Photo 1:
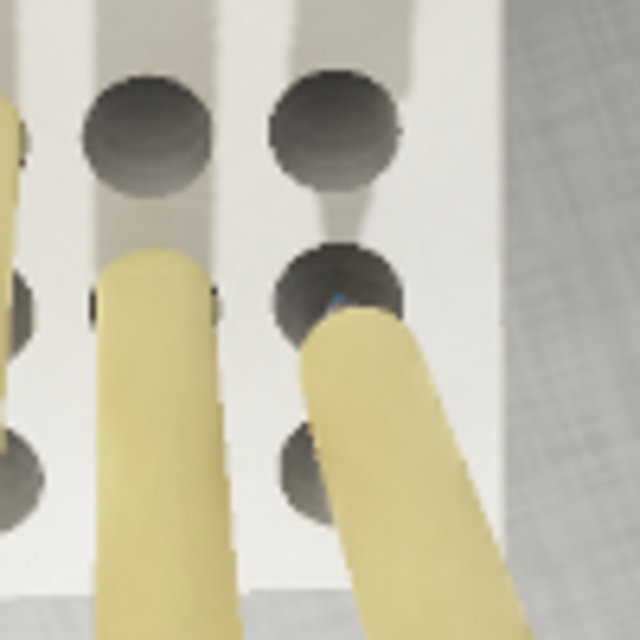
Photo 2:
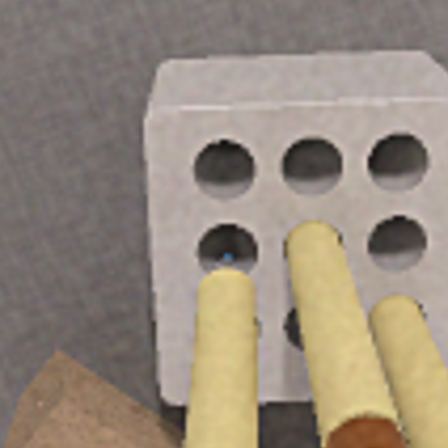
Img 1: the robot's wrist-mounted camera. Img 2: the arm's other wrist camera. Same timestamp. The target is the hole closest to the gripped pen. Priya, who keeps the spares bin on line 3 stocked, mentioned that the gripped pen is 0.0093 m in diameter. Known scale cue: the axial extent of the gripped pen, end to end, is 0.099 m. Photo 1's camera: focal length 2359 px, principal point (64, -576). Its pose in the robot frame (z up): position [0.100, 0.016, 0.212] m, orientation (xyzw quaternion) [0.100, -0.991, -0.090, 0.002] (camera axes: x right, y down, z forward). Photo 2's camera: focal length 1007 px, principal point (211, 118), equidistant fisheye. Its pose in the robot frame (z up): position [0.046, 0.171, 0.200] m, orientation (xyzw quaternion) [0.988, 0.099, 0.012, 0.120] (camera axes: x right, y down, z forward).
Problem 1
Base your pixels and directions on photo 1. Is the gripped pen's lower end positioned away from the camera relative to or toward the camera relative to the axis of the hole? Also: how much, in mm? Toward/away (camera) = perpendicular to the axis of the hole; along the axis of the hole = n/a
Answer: 0.4 mm toward
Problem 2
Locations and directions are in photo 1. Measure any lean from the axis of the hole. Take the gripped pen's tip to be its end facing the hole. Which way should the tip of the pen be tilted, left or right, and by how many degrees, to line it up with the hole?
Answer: Right, 3 degrees
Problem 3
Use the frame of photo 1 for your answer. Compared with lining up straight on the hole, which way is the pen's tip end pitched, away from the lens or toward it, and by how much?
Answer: Away from the lens, 8°
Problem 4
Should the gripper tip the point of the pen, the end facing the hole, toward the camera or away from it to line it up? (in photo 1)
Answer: Toward the camera
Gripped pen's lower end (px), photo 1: (338, 299)
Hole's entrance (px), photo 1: (338, 302)
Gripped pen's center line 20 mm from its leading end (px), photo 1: (376, 418)
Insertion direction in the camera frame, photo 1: [0.01, -0.18, 0.98]
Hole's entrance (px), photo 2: (227, 252)
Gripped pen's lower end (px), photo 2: (227, 255)
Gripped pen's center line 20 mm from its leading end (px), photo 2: (225, 320)
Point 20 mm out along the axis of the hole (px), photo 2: (229, 301)
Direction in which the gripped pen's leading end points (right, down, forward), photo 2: [0.03, -0.37, 0.93]
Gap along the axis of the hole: 0.2 mm
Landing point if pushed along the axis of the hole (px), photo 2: (227, 254)
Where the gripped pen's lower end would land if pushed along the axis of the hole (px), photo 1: (338, 298)
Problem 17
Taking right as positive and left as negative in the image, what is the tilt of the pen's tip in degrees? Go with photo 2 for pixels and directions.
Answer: 2°
